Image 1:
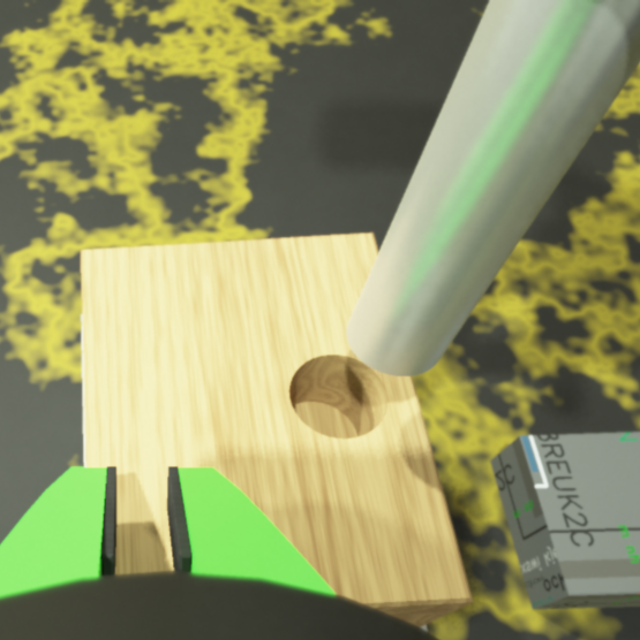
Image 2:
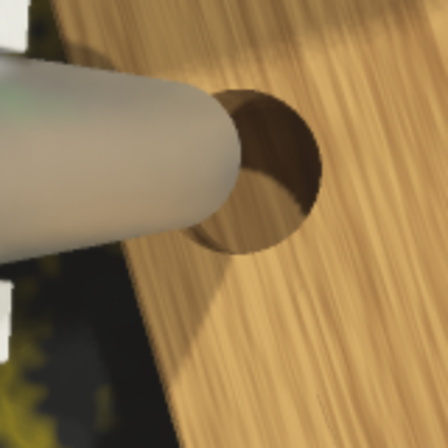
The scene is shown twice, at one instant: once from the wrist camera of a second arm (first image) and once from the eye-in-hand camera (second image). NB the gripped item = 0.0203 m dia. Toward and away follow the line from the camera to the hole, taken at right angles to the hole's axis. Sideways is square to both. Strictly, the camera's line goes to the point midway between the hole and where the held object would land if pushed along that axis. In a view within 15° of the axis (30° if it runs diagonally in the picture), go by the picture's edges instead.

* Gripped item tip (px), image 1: x=394, y=338
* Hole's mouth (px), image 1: x=338, y=395
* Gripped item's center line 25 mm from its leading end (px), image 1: x=442, y=250
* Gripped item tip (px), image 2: x=166, y=155
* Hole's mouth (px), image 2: x=237, y=171
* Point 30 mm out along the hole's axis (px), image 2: x=198, y=155
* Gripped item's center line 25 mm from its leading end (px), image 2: x=122, y=156
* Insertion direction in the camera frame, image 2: [0.34, 0.06, 0.94]
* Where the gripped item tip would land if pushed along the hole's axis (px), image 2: x=204, y=170
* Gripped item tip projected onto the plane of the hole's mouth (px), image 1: x=357, y=400
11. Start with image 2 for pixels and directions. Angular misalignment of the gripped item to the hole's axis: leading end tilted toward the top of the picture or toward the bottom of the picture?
Up
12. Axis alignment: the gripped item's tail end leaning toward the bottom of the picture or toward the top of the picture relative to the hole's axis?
Down
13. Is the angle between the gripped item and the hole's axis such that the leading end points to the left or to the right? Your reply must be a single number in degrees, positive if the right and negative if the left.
0
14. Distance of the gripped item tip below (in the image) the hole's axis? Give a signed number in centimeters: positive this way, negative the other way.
-0.03
